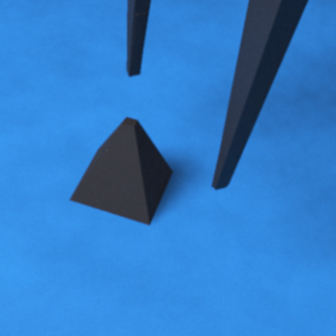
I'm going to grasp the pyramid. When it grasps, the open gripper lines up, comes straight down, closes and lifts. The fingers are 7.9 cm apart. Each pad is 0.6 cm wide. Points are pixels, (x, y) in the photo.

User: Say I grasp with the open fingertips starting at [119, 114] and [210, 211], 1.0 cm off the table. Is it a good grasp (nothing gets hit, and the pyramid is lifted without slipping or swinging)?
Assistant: No
